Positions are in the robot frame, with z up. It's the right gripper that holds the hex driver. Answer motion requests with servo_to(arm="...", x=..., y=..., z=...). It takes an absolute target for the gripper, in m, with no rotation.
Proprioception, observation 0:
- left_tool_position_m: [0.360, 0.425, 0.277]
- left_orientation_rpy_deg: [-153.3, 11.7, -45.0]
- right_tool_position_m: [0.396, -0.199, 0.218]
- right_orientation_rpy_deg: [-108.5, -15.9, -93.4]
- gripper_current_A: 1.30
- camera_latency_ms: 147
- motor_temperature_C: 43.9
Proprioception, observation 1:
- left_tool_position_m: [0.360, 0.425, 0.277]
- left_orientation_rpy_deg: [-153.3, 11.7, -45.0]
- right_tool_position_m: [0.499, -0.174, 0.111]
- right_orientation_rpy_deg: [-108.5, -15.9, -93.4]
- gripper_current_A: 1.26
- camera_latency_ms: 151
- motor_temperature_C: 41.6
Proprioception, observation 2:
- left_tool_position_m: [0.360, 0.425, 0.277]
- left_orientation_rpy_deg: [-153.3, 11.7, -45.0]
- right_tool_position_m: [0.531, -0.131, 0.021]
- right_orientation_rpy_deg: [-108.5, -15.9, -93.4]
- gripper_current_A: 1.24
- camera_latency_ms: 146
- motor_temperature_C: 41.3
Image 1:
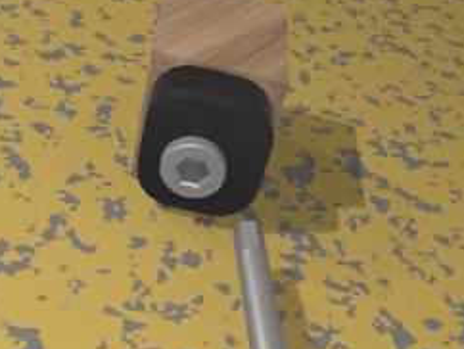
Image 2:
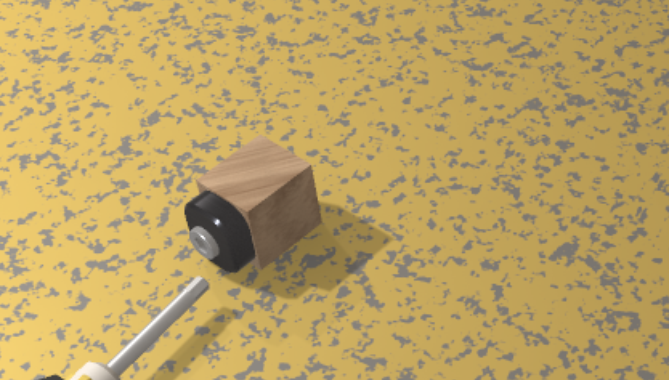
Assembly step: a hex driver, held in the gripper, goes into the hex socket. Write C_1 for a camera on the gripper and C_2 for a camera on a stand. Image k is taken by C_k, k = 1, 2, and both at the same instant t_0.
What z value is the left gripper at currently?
0.277 m
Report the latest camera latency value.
146 ms
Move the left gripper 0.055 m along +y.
servo_to(arm="left", x=0.360, y=0.480, z=0.277)
